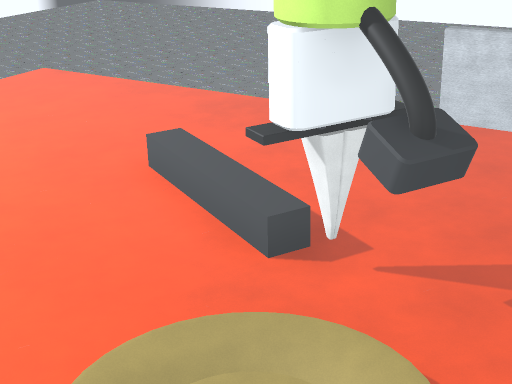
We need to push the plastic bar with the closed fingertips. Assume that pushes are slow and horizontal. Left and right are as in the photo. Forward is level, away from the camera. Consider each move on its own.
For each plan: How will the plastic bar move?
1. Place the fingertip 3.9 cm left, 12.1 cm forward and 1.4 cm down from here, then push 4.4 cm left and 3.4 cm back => It slides, and turns clockwise by about 20° (seen from above).
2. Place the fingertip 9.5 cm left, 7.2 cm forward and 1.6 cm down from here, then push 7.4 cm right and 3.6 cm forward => It slides, and turns counterclockwise by about 35° (seen from above).
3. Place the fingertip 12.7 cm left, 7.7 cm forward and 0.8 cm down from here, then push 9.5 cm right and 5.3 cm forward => It slides, and turns counterclockwise by about 35° (seen from above).
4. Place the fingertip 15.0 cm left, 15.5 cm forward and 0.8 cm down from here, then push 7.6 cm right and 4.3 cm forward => It slides, and turns clockwise by about 30° (seen from above).
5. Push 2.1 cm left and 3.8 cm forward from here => It slides along with almost no turn.
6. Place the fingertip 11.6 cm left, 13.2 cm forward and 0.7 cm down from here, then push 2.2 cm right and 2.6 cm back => It slides along with almost no turn.
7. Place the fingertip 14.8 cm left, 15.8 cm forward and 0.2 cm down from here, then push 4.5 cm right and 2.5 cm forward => It slides, and turns clockwise by about 15° (seen from above).
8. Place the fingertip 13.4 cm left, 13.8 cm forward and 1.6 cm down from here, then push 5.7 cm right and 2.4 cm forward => It slides, and turns clockwise by about 20° (seen from above).
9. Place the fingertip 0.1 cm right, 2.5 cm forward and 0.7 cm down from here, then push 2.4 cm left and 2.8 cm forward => It slides along with almost no turn.
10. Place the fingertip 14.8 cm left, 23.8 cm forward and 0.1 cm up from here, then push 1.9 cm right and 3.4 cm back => It slides along with almost no turn.
